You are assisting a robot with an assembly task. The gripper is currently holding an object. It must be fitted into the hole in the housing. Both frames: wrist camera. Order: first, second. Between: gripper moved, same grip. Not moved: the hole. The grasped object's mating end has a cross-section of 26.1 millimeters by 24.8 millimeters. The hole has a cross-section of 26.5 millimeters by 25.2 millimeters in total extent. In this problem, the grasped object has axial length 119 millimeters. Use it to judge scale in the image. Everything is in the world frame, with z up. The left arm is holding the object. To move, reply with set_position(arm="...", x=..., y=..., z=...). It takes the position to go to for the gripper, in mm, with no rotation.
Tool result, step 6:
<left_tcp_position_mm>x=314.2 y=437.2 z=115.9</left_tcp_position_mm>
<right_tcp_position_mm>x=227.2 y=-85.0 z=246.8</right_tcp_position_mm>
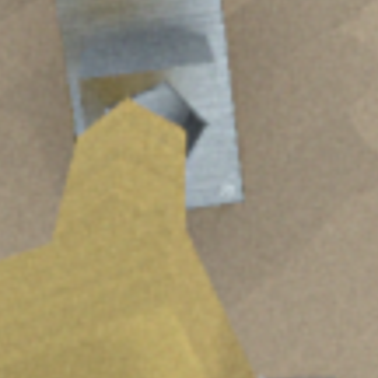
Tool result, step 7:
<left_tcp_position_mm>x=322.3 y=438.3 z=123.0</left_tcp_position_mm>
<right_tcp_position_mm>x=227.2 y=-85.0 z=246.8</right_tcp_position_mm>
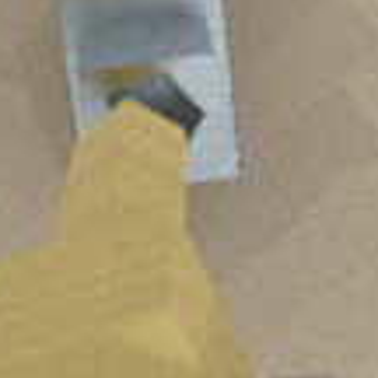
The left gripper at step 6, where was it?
x=314.2 y=437.2 z=115.9

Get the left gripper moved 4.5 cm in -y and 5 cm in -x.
set_position(arm="left", x=272.3, y=393.3, z=123.0)
